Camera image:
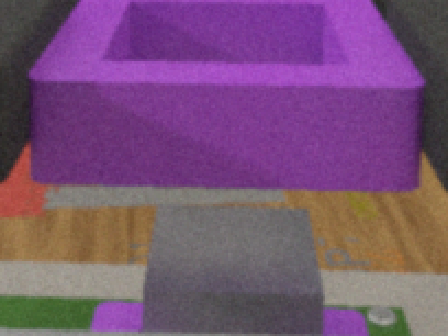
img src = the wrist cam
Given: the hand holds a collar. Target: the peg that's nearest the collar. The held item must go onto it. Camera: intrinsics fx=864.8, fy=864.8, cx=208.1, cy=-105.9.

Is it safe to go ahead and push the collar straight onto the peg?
Yes. It's lined up and straight, so push it straight on.
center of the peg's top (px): (232, 245)
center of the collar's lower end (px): (224, 115)
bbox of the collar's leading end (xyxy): [25, 62, 424, 194]
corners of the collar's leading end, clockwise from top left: (89, 62), (362, 67), (424, 194), (25, 185)
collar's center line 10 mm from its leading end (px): (225, 50)
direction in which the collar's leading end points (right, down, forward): [-0.01, 0.99, 0.12]
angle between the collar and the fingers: 90°
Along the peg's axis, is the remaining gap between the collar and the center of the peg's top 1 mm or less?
no
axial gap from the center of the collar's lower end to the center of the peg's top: 20.8 mm
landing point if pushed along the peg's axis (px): (222, 246)
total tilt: 0°
